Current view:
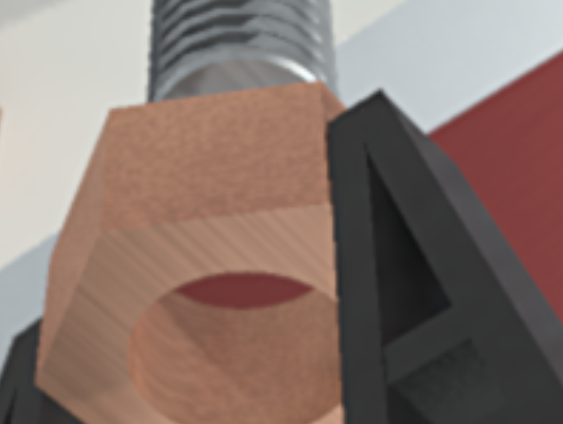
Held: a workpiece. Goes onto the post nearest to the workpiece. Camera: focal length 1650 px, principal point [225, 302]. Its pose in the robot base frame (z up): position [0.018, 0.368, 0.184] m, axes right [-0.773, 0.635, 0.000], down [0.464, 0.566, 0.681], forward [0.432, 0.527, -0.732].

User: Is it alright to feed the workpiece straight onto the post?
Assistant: Yes. It's lined up and straight, so slide it straight on.
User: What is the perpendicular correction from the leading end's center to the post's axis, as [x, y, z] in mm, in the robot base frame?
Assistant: [0.0, 0.1, 0.0]
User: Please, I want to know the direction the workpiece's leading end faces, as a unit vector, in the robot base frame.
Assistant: [0.00, 0.00, -1.00]
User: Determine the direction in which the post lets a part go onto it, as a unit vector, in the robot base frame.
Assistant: [0.00, 0.00, -1.00]
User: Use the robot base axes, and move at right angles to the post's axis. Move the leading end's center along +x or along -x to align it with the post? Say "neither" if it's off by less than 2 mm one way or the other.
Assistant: neither
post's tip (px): [242, 134]
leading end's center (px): [243, 230]
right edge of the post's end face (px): [333, 132]
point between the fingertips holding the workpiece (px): [225, 255]
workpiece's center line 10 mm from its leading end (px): [244, 323]
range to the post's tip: 13.3 cm
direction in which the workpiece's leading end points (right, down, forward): [0.00, -0.68, 0.73]
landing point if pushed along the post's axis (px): [241, 133]
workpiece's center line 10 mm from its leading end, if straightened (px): [244, 323]
